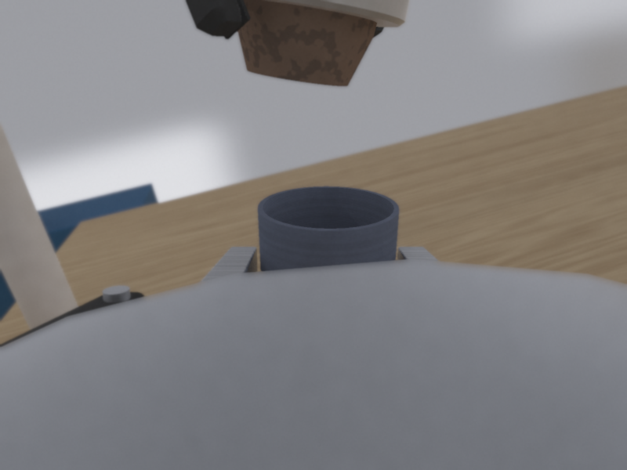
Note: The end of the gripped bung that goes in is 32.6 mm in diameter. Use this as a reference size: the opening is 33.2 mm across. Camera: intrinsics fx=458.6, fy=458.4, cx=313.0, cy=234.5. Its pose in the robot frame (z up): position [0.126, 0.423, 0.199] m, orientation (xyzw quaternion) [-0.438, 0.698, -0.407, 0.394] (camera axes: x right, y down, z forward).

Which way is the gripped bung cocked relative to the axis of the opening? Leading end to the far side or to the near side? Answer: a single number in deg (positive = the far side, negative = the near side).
1

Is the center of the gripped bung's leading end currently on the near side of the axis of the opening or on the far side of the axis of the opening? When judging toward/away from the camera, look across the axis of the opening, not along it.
Far side

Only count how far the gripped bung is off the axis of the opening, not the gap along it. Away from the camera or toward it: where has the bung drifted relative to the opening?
Away from it
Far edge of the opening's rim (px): [326, 187]
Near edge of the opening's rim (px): [330, 228]
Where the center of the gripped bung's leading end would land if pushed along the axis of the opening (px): [299, 197]

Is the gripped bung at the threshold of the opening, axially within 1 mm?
No
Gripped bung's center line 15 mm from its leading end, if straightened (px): [297, 9]
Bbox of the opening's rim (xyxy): [262, 187, 393, 228]

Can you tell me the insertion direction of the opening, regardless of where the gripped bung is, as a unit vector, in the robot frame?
[0.07, 0.18, -0.98]

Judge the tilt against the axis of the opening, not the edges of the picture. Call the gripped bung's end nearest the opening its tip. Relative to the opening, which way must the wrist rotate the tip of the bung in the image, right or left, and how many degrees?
Right, 8 degrees

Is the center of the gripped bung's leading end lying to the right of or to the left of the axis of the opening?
Left

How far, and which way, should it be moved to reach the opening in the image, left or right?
8 mm right
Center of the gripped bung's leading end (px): [297, 77]
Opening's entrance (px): [328, 205]

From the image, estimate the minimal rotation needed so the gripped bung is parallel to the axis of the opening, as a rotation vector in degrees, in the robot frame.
[-8, 3, 0]

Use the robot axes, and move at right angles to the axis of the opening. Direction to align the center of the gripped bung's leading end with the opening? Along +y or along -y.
-y
